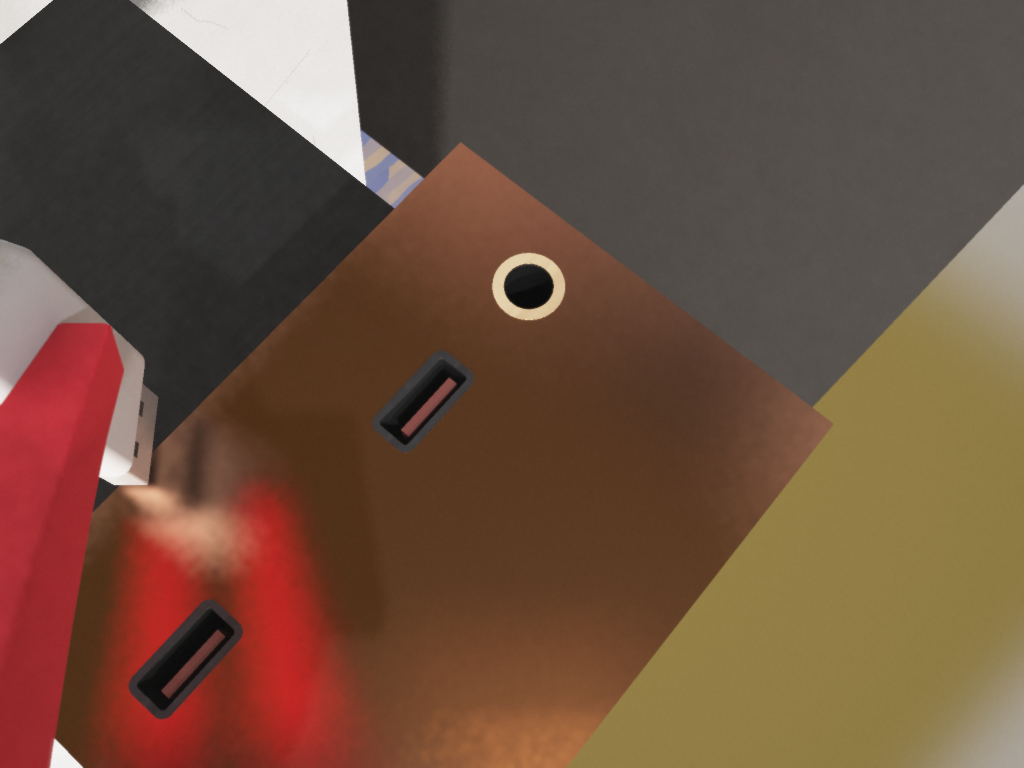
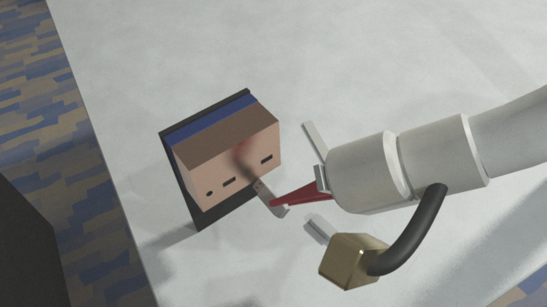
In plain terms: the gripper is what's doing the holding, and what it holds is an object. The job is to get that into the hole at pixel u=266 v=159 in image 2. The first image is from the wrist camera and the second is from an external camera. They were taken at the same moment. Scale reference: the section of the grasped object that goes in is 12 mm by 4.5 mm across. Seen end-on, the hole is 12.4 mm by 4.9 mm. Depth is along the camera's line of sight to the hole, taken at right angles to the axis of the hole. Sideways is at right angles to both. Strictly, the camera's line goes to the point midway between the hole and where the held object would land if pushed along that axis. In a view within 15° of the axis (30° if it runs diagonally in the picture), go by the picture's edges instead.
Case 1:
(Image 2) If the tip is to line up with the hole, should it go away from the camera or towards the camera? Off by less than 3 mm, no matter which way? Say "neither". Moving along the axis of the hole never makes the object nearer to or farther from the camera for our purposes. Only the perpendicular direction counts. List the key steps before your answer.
Image 2: tip at (256, 182), hole at (266, 159)
Image 1: tip at (136, 440), hole at (186, 658)
Let g be the gap along the axis, d the offset away from image 2's camera, and s the offset to the right in image 2
s ≈ -22.8 mm
In image 2 it looks 9.7 mm out along the axis: 0.85 g + 0.53 d + 0.02 s = 9.7
In image 1 it looks 12.2 mm out along the axis: 0.31 g + 0.93 d + 0.19 s = 12.2
Solving: g = 1.1 mm, d = 17.4 mm
=> Towards
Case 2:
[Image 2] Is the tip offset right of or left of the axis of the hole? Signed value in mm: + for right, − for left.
-22.8
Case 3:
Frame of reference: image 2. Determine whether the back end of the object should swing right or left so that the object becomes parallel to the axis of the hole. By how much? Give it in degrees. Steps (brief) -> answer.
Tip at (256, 182)
30 mm back along its center line: (274, 202)
If it were straight, that would be at (274, 202)
The difference has a component of 0.0 px left
At about 1.03 px/mm, that's 0.0 / 1.03 = 0.0 mm
Its back end leans asin(0.0 / 30) = 0° that way
=> 0°
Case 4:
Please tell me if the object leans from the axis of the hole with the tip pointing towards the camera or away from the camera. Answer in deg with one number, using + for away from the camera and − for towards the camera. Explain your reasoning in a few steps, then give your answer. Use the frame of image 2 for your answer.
If it were straight, the object would be seen about 60° from end-on
It's seen about 60° from end-on
Its back end leans 60 - 60 = 0°
=> 0
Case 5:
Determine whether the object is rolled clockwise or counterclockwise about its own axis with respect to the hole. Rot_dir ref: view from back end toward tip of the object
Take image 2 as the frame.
Counterclockwise
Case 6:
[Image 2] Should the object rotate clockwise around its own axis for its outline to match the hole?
Yes
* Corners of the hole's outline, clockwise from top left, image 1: (208, 605), (236, 632), (163, 712), (135, 685)
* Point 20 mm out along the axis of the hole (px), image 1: (123, 649)
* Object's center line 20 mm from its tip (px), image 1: (69, 392)
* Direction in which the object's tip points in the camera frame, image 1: [0.00, 0.31, 0.95]
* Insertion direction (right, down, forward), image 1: [0.00, 0.30, 0.95]
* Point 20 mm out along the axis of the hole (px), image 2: (279, 172)
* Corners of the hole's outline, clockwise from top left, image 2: (261, 160), (271, 154), (272, 157), (261, 163)
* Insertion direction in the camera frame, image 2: [-0.59, -0.61, 0.53]
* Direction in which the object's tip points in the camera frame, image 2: [-0.59, -0.61, 0.53]
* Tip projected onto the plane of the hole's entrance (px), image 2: (256, 181)
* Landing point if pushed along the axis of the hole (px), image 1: (139, 442)
